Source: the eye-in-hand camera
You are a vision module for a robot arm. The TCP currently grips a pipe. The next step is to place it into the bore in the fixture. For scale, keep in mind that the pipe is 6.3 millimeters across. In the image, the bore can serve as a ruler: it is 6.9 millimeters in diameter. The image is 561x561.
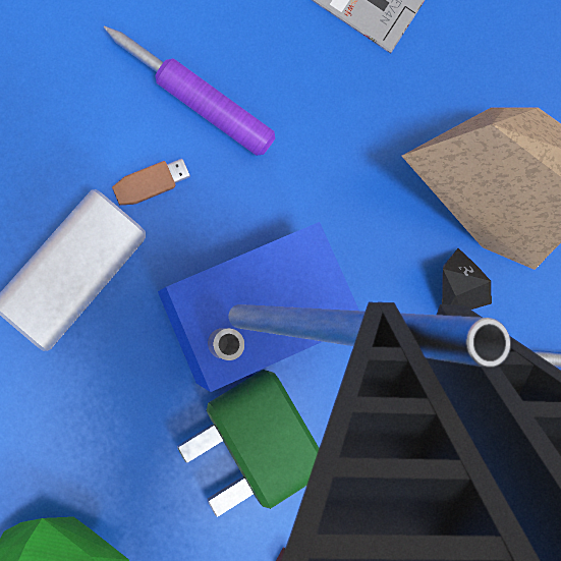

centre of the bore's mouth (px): (229, 344)
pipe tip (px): (240, 316)
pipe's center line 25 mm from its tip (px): (275, 320)
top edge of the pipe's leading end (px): (240, 304)
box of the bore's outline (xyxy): [218, 333, 239, 355]
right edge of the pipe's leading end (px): (251, 316)
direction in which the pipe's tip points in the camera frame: [-0.21, 0.08, 0.97]
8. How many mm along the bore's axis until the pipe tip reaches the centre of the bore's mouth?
Can't tell exactly when looking along the axis: roughly 23 to 48 mm. A side view would settle it.
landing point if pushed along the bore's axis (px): (213, 317)
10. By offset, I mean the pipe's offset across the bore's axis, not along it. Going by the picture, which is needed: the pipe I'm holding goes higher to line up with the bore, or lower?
lower
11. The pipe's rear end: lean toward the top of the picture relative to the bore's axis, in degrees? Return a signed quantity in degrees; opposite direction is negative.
-2
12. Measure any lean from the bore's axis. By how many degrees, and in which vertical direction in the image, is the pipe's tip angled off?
2° up
